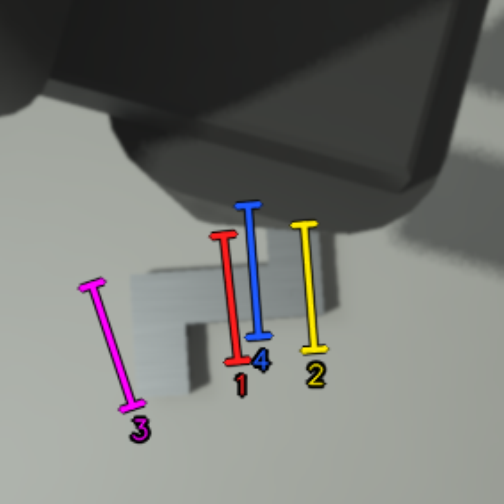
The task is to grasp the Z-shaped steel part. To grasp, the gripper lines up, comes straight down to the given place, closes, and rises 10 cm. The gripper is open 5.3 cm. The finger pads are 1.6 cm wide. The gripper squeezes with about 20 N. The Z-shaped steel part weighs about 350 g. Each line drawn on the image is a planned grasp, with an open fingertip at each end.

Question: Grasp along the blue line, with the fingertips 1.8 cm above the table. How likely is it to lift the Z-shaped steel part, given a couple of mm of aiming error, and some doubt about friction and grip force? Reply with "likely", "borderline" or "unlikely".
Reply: unlikely
